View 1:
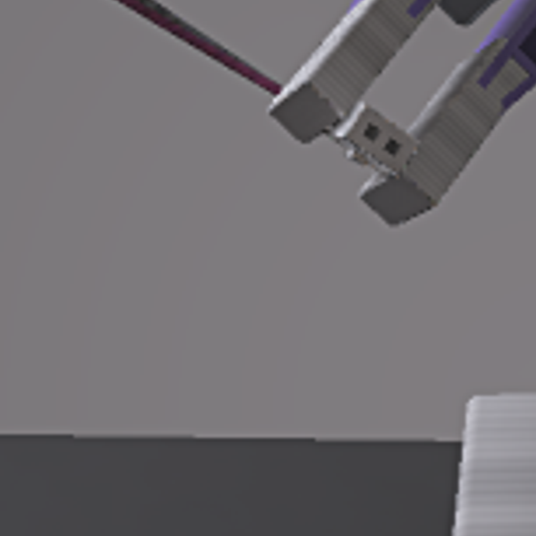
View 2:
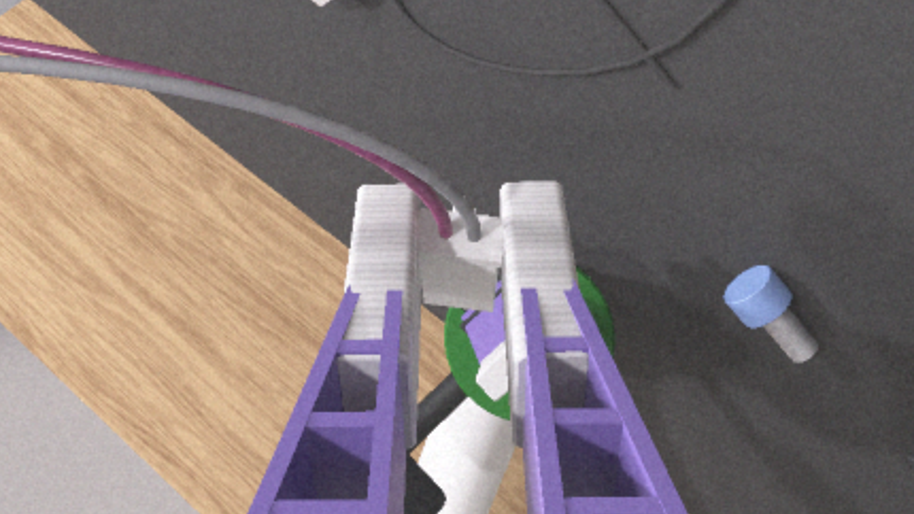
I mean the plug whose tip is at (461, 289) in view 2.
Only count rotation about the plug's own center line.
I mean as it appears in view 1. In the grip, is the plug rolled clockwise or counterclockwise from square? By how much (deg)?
9° counterclockwise

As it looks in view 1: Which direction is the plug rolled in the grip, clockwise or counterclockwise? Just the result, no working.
counterclockwise

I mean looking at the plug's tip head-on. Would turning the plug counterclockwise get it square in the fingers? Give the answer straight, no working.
no

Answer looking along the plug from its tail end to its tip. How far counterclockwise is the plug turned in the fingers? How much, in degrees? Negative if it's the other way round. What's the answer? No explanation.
-9

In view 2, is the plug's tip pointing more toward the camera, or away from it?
away

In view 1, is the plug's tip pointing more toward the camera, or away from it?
toward
